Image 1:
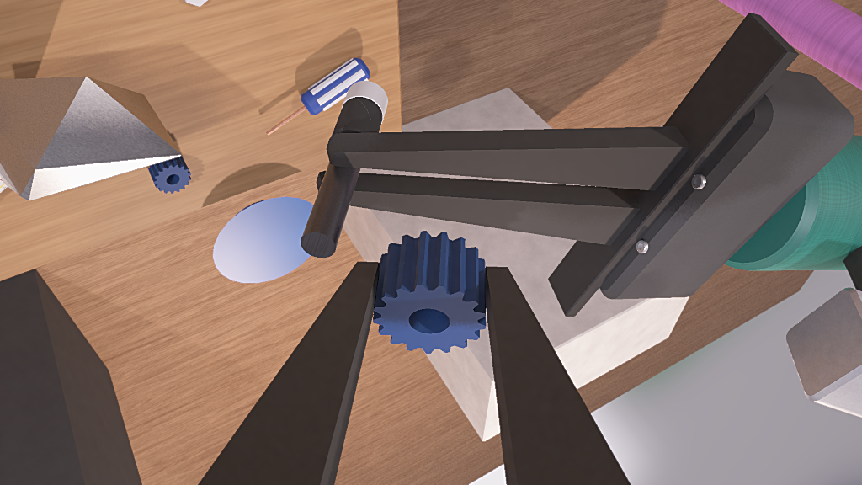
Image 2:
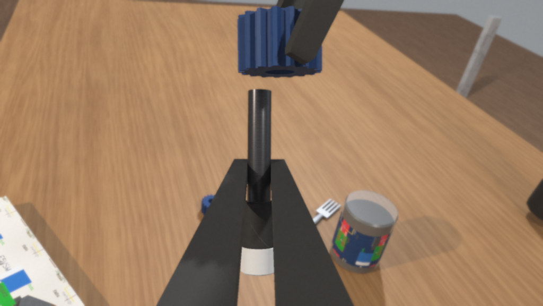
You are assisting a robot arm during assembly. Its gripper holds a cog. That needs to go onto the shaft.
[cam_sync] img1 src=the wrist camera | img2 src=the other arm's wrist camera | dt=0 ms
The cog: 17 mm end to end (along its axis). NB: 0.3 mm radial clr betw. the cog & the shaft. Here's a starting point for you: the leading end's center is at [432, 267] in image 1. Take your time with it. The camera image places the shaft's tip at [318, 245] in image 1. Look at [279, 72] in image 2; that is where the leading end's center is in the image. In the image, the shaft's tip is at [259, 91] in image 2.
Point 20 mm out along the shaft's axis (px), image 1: [298, 305]
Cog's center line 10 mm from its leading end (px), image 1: [430, 298]
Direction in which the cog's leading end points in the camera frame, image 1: [0.05, -0.73, 0.69]
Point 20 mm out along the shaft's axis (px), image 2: [260, 40]
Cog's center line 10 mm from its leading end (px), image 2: [279, 40]
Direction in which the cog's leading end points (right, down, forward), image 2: [0.01, 1.00, 0.05]
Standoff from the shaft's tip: 0.11 cm
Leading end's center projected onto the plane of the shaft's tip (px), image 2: [279, 75]
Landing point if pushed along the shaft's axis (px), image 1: [433, 264]
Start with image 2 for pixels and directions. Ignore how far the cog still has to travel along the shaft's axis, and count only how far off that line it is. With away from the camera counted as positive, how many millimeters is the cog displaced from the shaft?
-28.9 mm
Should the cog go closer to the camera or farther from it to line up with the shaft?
Farther
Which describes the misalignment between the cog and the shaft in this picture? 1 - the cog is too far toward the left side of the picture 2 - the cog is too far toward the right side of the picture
2
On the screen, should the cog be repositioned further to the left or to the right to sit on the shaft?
It should be repositioned further to the left.
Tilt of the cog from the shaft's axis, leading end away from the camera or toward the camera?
Away
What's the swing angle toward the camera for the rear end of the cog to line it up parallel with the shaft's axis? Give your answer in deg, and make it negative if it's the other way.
-4
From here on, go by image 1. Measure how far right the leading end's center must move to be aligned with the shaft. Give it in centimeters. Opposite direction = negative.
-2.96
